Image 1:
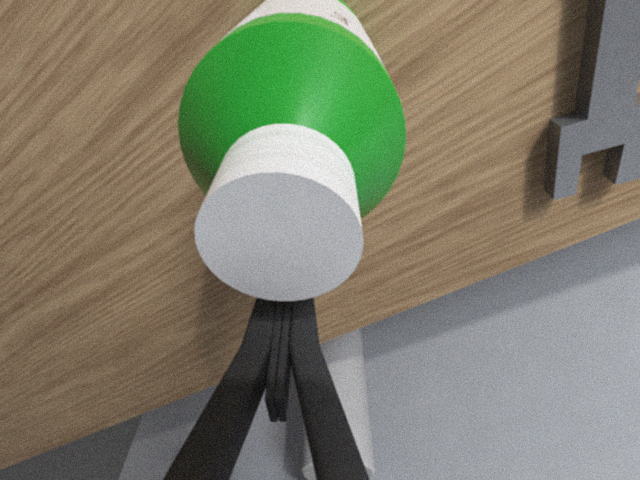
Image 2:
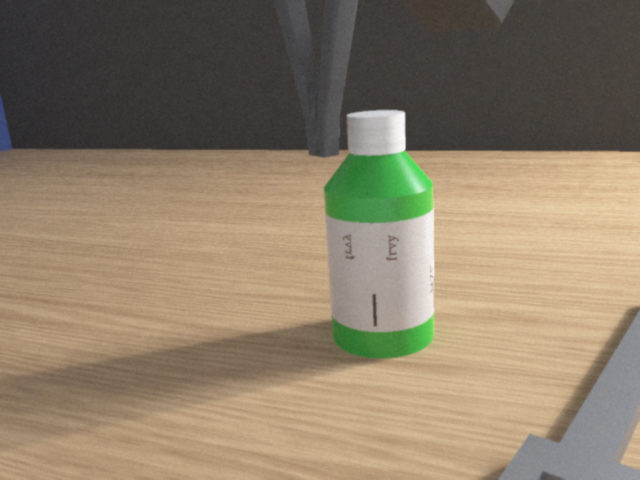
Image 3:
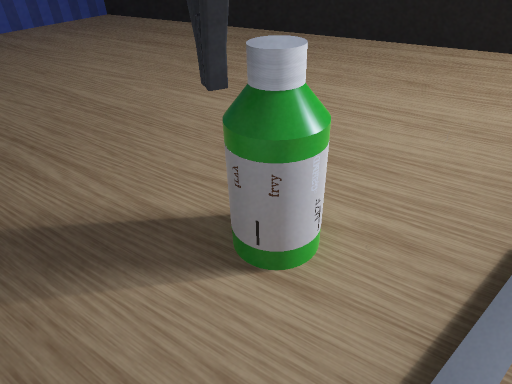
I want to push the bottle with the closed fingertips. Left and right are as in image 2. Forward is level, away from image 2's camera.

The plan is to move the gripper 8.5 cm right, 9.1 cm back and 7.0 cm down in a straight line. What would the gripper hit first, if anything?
Nothing
